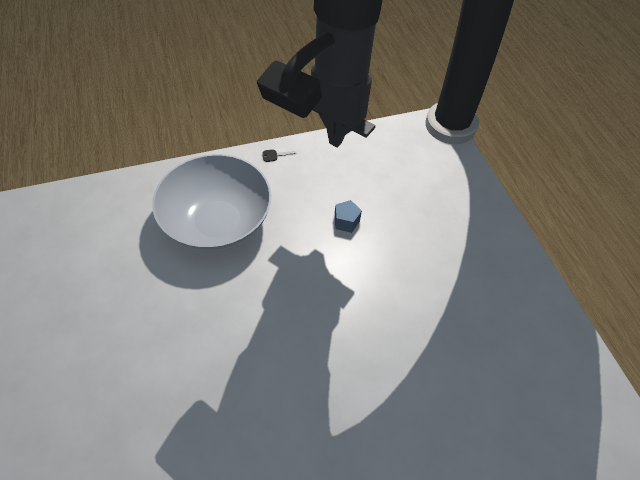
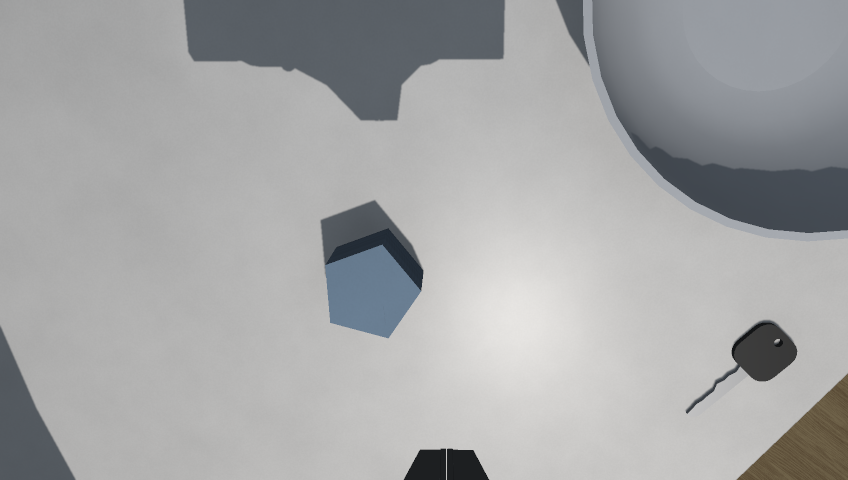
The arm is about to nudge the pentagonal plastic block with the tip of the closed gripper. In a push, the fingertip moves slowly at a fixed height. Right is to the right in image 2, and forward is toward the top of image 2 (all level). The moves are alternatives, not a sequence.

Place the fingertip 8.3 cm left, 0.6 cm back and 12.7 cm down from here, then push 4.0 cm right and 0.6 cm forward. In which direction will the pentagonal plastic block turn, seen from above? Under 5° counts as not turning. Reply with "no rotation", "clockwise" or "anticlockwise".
no rotation

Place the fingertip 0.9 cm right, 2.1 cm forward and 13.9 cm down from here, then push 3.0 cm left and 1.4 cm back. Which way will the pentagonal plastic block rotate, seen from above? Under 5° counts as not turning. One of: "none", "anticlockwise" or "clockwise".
none

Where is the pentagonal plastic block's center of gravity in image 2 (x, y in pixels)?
(373, 282)
